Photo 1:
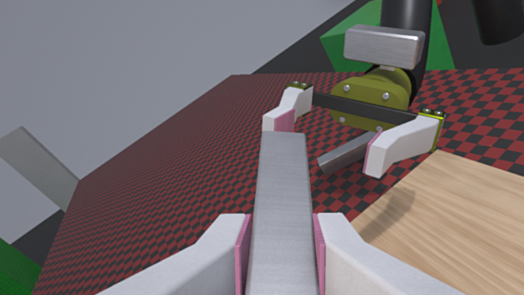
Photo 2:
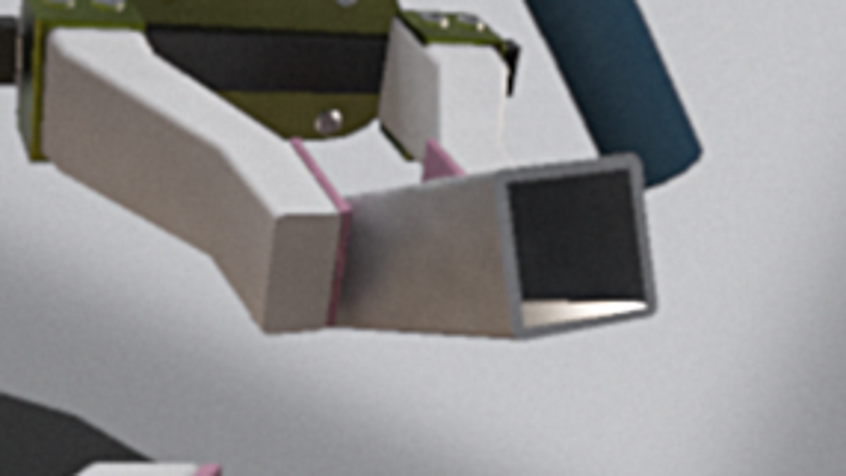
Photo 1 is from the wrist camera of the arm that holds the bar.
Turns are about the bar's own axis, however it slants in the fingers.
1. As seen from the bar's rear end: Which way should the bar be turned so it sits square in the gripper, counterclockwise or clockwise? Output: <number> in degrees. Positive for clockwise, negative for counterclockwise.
-5
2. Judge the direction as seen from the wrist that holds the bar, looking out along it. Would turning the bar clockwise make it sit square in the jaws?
No
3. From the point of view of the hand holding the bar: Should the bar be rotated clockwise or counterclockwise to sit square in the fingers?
Counterclockwise
